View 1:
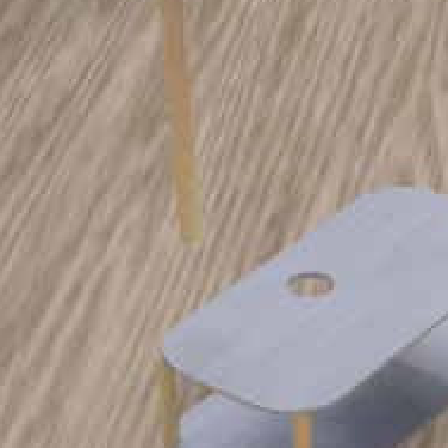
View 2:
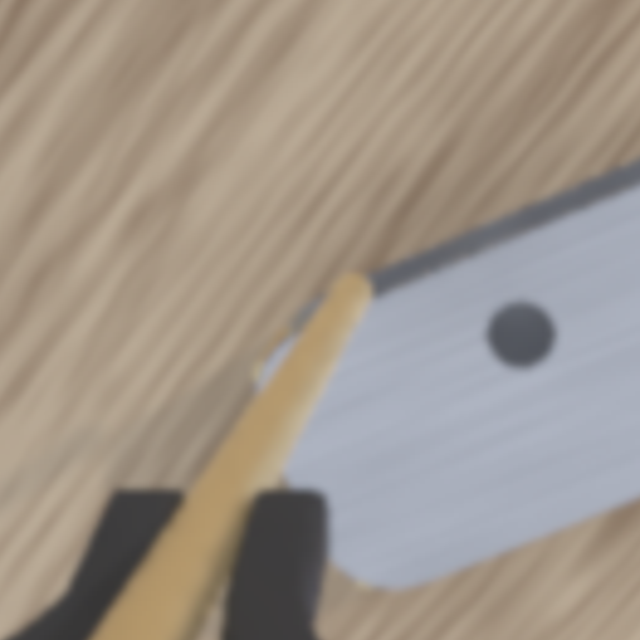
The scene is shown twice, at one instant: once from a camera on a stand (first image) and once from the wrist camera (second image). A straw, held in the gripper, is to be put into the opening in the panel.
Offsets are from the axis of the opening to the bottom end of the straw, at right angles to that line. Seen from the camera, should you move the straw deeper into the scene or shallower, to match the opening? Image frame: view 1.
Deeper
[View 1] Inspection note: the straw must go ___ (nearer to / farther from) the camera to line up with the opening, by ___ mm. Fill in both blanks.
Farther from, 2.0 mm
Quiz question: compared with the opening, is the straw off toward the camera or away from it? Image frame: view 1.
Toward it
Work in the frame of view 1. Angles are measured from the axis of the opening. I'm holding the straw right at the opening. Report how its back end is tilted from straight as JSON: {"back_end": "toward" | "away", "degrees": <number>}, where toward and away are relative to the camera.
{"back_end": "away", "degrees": 3}
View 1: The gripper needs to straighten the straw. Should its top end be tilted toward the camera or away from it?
toward
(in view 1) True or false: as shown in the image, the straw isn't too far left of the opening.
False
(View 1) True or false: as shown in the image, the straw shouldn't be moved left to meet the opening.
True
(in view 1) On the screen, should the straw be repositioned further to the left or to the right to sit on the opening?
It should be repositioned further to the right.
